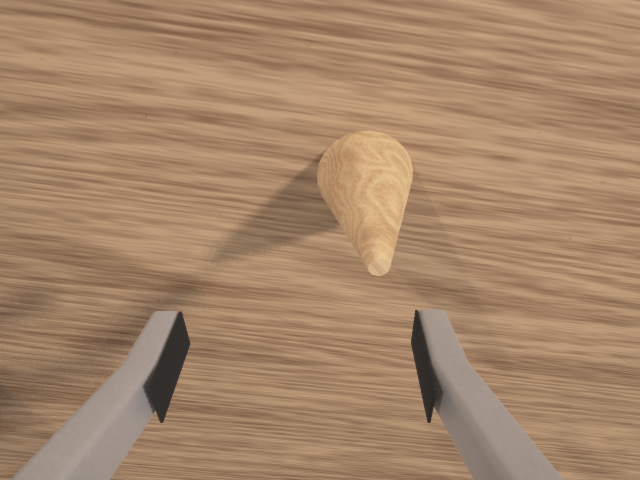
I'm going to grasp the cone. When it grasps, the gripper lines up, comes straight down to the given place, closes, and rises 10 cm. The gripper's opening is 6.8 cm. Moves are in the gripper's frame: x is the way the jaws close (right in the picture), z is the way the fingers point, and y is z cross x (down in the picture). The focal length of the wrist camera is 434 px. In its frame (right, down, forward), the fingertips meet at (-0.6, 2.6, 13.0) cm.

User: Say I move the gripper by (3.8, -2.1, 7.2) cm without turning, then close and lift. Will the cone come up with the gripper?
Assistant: No

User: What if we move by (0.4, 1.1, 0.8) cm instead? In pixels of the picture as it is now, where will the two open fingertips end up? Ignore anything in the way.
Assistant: (212, 333) and (419, 332)

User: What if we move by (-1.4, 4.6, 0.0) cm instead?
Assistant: (174, 419) and (362, 419)
